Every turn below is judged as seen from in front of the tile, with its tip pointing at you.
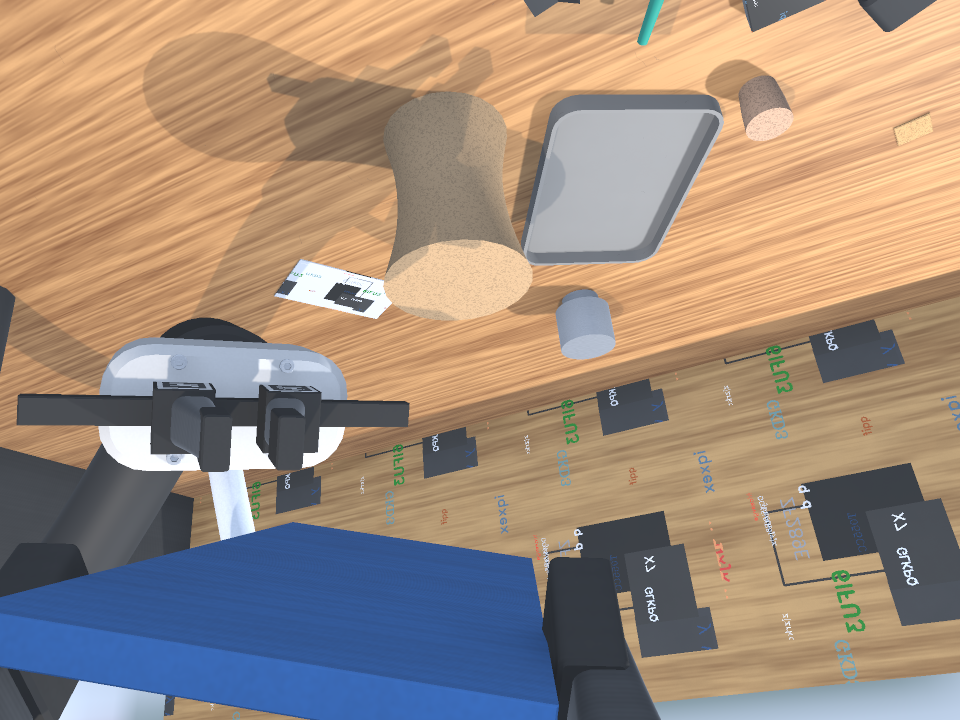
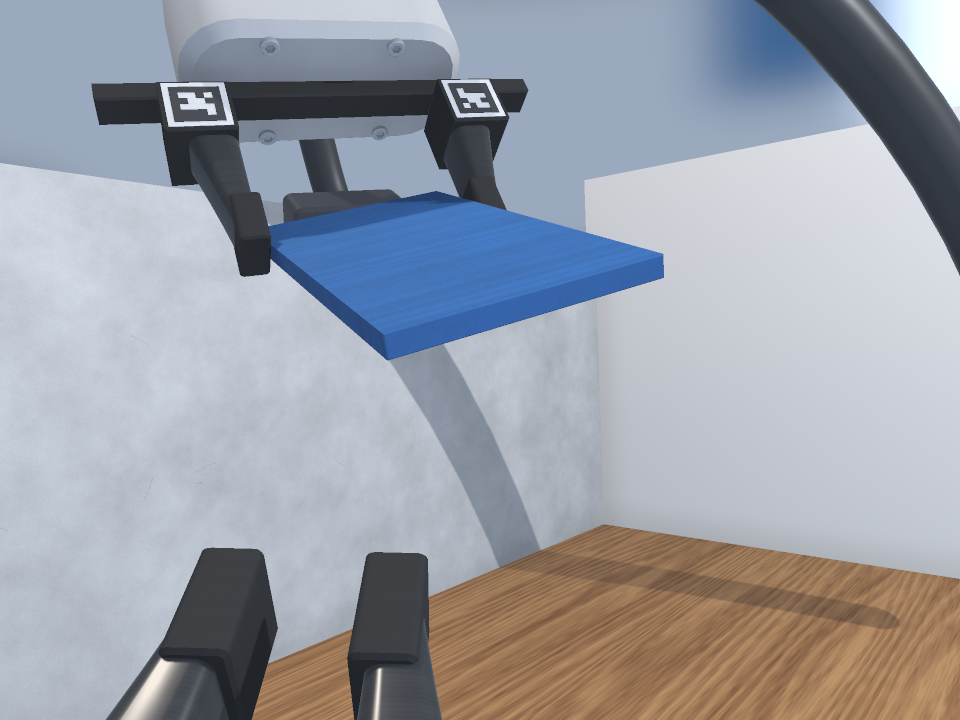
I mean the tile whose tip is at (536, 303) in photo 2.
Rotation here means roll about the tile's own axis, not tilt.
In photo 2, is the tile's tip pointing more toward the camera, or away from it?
Toward
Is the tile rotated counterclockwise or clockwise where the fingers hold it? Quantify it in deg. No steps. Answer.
Counterclockwise, 7 degrees
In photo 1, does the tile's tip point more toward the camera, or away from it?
Away
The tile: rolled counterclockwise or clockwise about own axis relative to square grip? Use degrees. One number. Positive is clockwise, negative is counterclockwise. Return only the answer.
-7
